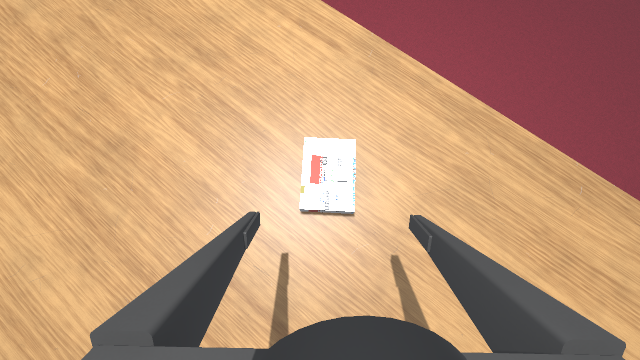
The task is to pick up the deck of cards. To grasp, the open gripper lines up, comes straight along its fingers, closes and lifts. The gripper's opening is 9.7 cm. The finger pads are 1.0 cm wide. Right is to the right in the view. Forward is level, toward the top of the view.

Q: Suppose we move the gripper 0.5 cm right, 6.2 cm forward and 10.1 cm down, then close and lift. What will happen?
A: It's held firmly, and lifts cleanly.

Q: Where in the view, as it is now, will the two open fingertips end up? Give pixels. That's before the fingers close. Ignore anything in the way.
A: (288, 172) and (376, 174)

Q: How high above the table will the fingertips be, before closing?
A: 1.1 cm

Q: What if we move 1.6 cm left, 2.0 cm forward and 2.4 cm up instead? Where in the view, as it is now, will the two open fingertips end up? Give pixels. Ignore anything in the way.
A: (225, 178) and (392, 181)

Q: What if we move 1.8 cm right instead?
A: (287, 218) and (436, 221)
